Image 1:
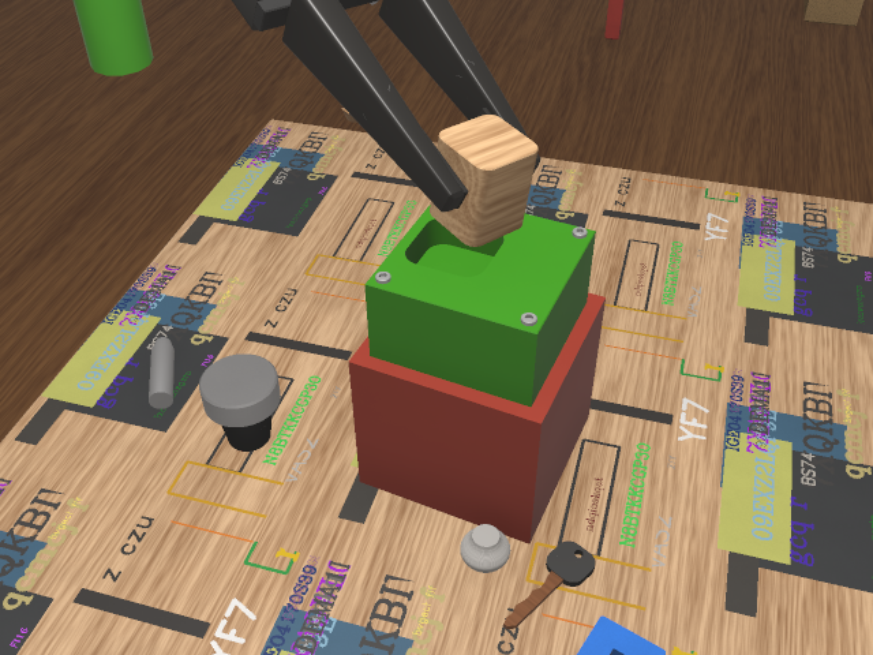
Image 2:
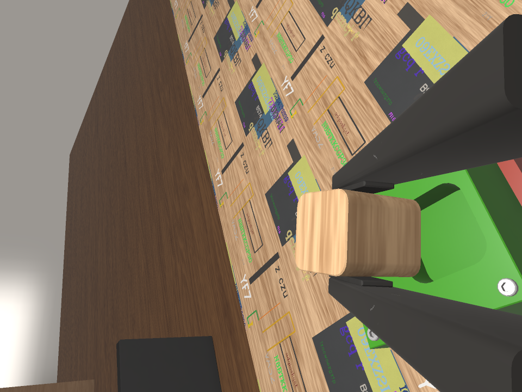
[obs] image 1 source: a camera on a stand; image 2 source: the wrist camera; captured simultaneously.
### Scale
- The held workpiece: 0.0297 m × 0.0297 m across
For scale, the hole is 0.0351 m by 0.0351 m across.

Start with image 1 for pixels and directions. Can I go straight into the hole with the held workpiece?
Not yet. Swing the held workpiece's rear end 6.4 degrees left and 2.8 degrees away from the camera, pivoting on its leading end. Twist it 26.4 degrees counterclockwise, as seen from its rear end. Shift the held workpiece 8 mm left and 4 mm away from the camera. Then push it straight in.
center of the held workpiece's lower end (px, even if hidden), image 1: (475, 217)
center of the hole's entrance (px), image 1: (454, 246)
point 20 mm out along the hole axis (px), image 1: (455, 205)
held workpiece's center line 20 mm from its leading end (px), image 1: (482, 176)
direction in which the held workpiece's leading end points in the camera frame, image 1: [-0.09, 0.71, 0.70]
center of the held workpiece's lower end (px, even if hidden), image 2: (390, 237)
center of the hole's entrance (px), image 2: (434, 233)
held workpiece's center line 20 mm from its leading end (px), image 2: (353, 234)
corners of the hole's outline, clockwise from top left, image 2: (387, 215), (454, 175), (494, 256), (414, 288)
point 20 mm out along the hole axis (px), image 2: (405, 227)
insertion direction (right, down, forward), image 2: [0.81, 0.18, 0.56]
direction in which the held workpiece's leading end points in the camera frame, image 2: [0.87, 0.12, 0.48]
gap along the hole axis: 17 mm
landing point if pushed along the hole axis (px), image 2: (415, 241)
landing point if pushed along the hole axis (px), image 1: (475, 252)

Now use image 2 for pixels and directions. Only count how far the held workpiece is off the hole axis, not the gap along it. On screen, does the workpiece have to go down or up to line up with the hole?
Up

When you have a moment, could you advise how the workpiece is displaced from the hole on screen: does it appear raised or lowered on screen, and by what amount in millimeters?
Lowered, 5 mm

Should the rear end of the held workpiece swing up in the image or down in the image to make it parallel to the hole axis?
up
